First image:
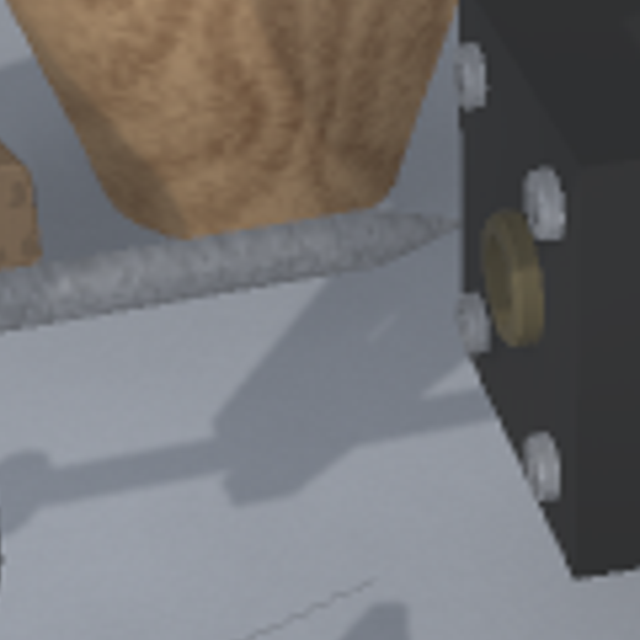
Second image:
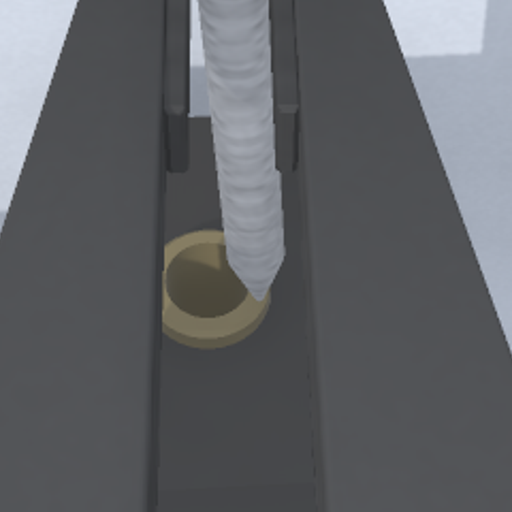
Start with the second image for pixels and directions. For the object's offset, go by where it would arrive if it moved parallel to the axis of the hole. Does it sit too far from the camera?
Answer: No.

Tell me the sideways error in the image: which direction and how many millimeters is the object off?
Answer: Right, 3.7 mm

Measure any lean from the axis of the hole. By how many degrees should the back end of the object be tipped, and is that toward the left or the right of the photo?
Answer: 3°, toward the right.

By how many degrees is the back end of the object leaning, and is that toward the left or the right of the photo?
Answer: 3°, toward the left.
